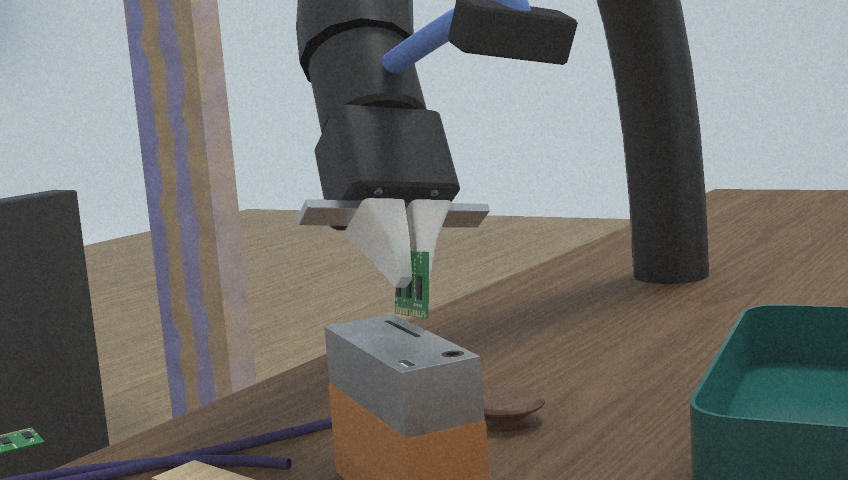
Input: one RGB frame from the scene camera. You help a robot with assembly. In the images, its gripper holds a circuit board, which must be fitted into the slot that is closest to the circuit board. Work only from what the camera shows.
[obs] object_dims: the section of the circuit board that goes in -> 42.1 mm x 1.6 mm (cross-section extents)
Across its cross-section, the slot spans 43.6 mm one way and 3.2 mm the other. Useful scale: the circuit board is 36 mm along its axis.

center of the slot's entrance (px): (402, 328)
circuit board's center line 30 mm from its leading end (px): (411, 262)
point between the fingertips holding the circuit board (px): (412, 283)
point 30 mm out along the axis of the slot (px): (397, 274)
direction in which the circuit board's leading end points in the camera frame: [-0.01, 1.00, 0.00]
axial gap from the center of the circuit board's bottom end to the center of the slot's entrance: 3.7 mm
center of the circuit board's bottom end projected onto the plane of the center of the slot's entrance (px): (411, 322)

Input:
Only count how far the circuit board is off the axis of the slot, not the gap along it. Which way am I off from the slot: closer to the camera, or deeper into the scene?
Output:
Deeper into the scene.

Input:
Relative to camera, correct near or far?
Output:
Near

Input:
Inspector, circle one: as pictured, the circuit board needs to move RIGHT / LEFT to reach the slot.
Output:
Left

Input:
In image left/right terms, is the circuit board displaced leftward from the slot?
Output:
No

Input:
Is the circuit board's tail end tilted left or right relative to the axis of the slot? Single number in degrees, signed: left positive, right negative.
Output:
-5

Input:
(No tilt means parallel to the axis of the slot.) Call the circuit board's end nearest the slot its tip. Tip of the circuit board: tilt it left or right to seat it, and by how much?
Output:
Right by 5°

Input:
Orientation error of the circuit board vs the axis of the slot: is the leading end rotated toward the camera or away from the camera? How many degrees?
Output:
toward, 9 degrees

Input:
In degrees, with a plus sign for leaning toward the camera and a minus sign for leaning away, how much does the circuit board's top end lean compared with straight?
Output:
-9°
